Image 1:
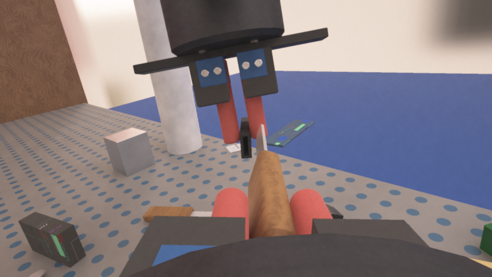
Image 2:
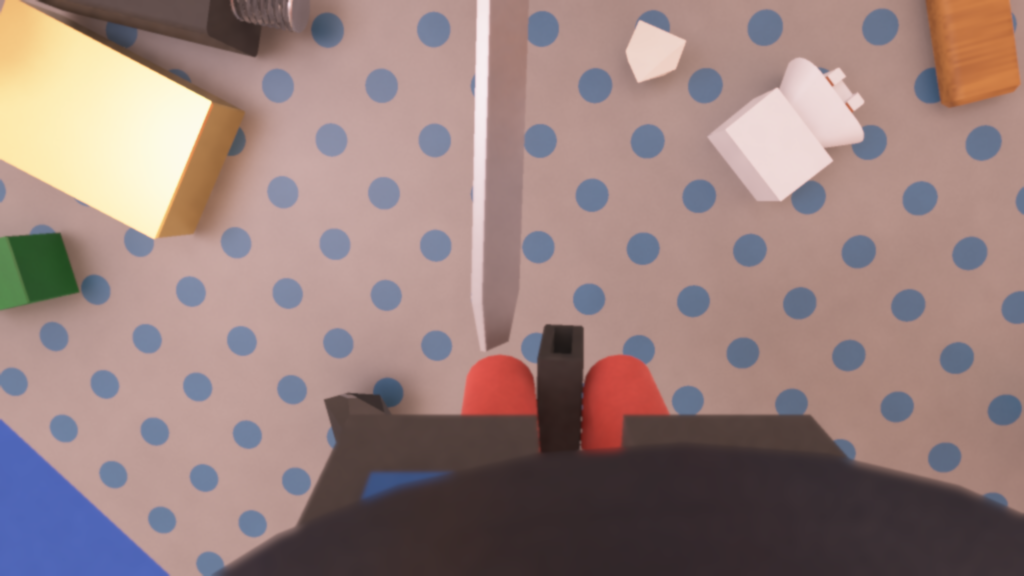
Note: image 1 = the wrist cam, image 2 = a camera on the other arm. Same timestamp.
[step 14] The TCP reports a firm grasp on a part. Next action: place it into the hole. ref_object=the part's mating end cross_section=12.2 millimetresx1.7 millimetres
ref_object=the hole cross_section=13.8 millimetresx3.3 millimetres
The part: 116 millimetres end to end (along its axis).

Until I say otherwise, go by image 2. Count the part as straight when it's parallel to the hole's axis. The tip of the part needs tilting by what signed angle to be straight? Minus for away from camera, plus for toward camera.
-6°
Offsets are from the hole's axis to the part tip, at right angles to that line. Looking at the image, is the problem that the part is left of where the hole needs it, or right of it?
It's left of it.
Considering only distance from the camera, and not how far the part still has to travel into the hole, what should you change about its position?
Move it farther from the camera
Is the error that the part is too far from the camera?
No
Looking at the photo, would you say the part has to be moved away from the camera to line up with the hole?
Yes
